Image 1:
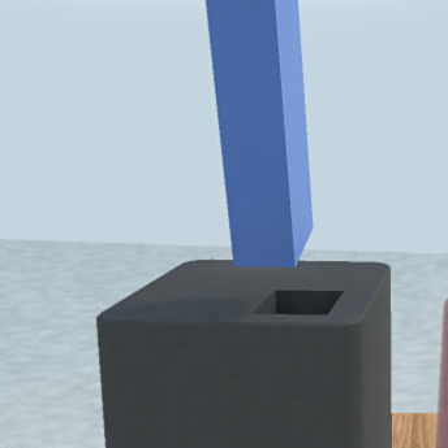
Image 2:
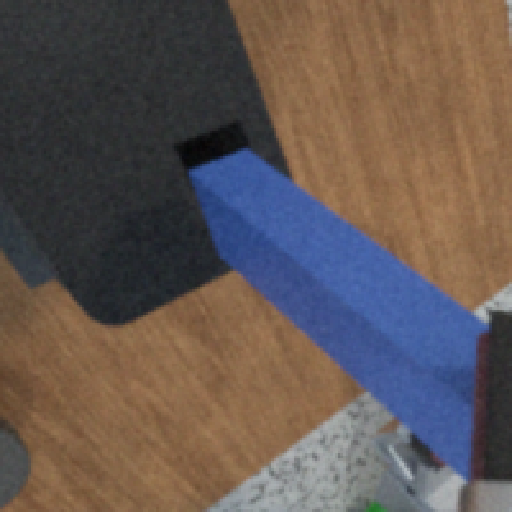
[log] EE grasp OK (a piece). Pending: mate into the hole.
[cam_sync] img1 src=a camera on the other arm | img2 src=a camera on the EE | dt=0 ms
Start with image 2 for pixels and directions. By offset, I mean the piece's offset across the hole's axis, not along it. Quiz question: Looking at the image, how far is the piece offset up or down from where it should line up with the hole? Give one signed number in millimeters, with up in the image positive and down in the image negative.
-3.6 mm
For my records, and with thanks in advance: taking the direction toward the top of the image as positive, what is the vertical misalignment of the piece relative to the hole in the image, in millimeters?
-3.6 mm
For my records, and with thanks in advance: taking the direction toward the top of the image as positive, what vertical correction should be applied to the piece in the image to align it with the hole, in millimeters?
+3.6 mm
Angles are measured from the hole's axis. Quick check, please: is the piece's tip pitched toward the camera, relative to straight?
Yes
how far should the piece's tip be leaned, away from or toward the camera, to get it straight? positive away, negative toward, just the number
+11°
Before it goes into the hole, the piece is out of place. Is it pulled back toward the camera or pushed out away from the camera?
Pulled back
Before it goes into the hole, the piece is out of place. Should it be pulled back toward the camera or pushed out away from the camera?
Pushed out
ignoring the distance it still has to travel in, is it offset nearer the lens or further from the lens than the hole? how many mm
nearer the lens, 3.2 mm
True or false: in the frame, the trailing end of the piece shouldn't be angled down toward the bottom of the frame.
True
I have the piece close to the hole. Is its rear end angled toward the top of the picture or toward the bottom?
Bottom
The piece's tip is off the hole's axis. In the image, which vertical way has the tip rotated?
Up
